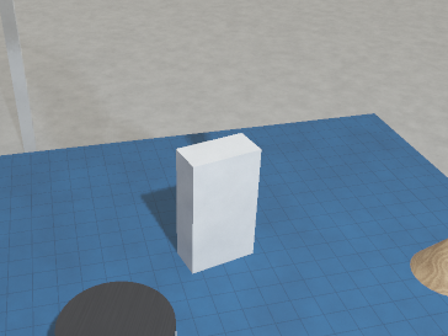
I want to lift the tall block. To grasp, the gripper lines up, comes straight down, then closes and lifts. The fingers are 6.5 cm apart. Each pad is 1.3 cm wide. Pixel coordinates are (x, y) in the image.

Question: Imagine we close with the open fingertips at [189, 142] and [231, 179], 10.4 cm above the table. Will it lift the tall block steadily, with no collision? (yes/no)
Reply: yes
